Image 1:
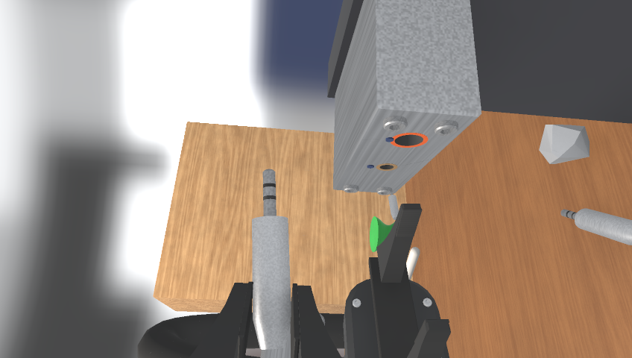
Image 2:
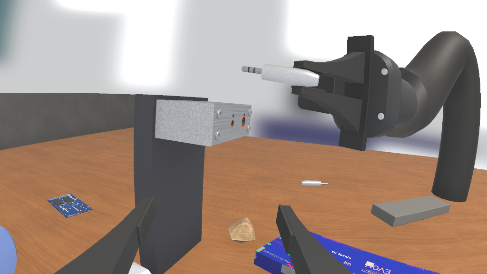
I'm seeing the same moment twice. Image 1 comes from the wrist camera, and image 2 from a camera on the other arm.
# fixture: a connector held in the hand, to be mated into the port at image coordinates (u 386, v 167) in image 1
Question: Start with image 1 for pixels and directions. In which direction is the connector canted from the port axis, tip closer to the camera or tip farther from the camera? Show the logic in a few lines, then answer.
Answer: If it were straight, the connector would be seen about 71° from end-on
It's seen about 72° from end-on
Its rear end leans 72 - 71 = 1° farther from the camera, so its tip points closer to the camera
Final answer: closer
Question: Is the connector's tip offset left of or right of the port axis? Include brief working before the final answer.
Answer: Tip at (269, 170), port at (386, 167)
Gap along the axis ≈ 3.6 mm
Pushed straight in, it lands at (269, 158)
Its miss has a component of 117.0 px left
Scale that way ≈ 3.46 px/mm
Offset = 117.0 / 3.46 = 33.8 mm
Final answer: left
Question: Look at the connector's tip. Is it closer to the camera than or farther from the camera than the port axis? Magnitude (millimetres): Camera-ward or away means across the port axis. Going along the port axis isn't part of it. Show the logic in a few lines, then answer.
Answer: Image 1: tip at (269, 170), port at (386, 167)
Image 2: tip at (242, 68), port at (232, 123)
Let g be the gap along the axis, d the offset away from image 1's camera, and s the offset to the right in image 1
s ≈ -33.8 mm
In image 1 it looks 0.1 mm out along the axis: 0.94 g + 0.33 d + 0.05 s = 0.1
In image 2 it looks 2.1 mm out along the axis: 0.93 g - 0.37 d + 0.09 s = 2.1
Solving: g = 3.6 mm, d = -4.8 mm
Final answer: closer, 4.8 mm
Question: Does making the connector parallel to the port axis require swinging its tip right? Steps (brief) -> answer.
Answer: Tip at (269, 170)
30 mm back along its center line: (271, 280)
If it were straight, that would be at (260, 279)
The difference has a component of 10.3 px right
At about 3.83 px/mm, that's 10.3 / 3.83 = 2.7 mm
Its rear end leans asin(2.7 / 30) = 5° that way, so its tip points left
Final answer: yes
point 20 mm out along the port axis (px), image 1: (388, 235)
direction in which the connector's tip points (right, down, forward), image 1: [-0.05, -0.96, 0.28]
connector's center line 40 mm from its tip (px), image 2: (307, 78)
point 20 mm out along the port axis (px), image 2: (263, 127)
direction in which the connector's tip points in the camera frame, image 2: [-0.92, -0.22, 0.34]
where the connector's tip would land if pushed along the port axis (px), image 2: (237, 68)
